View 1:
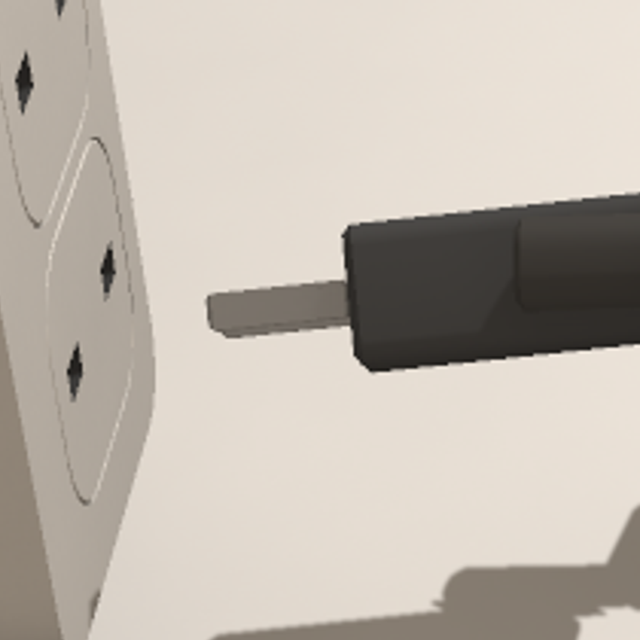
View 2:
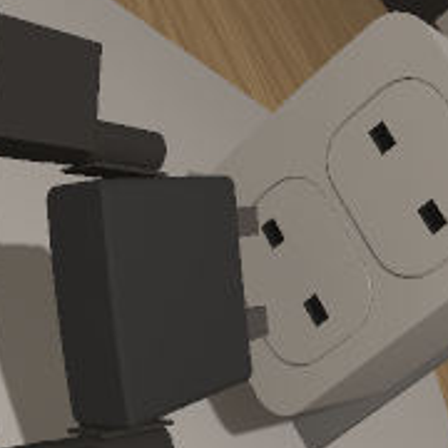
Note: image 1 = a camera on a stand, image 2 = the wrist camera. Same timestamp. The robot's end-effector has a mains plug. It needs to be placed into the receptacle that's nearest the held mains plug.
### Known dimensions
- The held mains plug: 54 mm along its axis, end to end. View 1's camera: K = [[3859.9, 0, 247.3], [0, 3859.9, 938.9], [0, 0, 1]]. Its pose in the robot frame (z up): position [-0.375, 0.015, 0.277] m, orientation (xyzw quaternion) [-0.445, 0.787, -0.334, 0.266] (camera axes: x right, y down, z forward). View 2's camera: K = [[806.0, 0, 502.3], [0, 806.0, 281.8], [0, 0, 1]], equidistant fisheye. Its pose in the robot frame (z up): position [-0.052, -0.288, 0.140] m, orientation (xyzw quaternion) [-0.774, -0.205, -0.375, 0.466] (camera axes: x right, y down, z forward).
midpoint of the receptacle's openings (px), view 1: (91, 320)
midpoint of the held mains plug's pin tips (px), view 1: (214, 317)
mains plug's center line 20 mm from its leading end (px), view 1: (389, 298)
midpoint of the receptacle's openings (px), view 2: (293, 271)
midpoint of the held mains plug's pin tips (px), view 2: (256, 270)
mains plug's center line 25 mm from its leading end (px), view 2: (187, 285)
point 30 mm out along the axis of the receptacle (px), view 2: (210, 269)
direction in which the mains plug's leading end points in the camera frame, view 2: [0.26, -0.13, 0.96]
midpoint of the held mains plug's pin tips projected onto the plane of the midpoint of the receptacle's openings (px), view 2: (293, 271)
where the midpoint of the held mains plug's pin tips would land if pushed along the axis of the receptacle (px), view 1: (92, 321)

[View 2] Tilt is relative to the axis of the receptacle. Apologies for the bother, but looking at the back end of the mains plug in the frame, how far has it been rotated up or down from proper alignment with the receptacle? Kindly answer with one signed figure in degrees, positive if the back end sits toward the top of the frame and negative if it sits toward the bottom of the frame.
-7.2°

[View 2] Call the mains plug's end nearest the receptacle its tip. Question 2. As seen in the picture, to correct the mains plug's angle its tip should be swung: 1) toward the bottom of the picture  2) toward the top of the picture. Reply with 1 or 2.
1

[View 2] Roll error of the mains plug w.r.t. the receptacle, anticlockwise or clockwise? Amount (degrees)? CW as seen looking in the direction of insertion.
33.0° clockwise

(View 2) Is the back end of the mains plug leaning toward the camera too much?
Yes

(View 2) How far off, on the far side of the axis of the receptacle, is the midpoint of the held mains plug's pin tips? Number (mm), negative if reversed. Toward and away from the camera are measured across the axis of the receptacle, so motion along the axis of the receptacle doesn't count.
0.1

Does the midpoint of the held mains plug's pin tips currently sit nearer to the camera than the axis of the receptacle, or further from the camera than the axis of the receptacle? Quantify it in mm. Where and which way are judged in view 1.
0.1 mm further
